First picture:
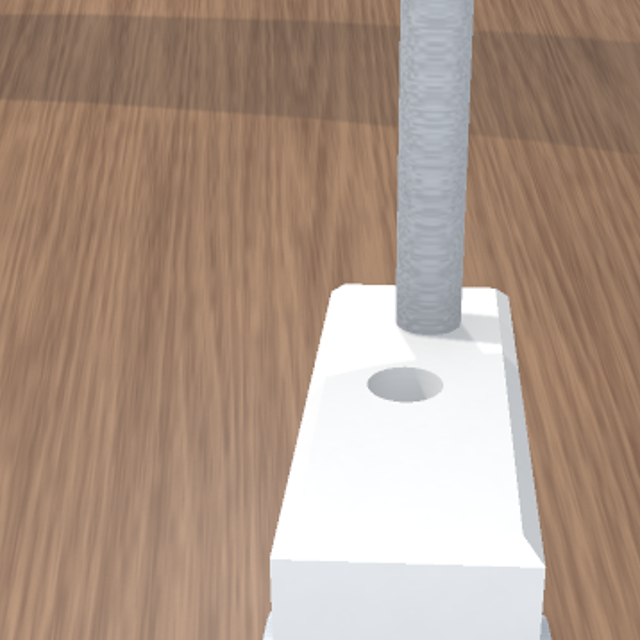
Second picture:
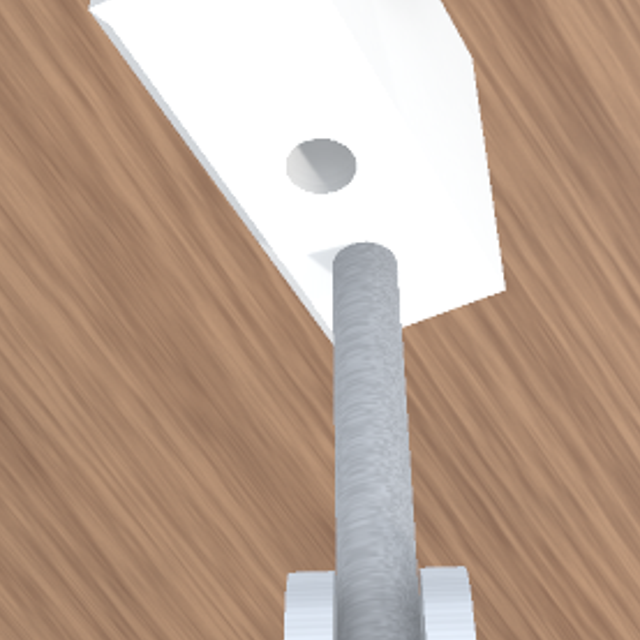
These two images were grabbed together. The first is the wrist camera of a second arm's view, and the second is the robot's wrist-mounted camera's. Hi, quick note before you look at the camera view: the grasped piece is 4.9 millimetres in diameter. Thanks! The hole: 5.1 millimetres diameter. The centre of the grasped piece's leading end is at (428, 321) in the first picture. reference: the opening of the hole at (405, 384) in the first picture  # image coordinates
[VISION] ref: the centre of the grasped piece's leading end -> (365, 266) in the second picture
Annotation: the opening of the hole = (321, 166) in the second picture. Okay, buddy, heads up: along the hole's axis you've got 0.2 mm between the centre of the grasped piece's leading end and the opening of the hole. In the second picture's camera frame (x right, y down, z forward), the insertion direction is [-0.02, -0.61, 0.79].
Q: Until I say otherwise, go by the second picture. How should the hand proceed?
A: Move the grasped piece 0.0031 m to the left and 0.0096 m toward the viewer. Then slide it straight in.
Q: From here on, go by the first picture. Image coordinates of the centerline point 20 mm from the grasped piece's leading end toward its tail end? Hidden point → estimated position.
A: (435, 52)
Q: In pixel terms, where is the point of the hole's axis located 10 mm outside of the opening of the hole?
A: (408, 243)
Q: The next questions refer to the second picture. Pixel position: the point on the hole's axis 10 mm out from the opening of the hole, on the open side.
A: (321, 263)
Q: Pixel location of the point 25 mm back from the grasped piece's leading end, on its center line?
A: (375, 547)
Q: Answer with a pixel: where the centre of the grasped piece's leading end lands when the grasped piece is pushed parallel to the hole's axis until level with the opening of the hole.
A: (365, 264)
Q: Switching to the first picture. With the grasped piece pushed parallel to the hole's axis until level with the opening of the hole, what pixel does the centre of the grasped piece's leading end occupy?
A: (428, 323)
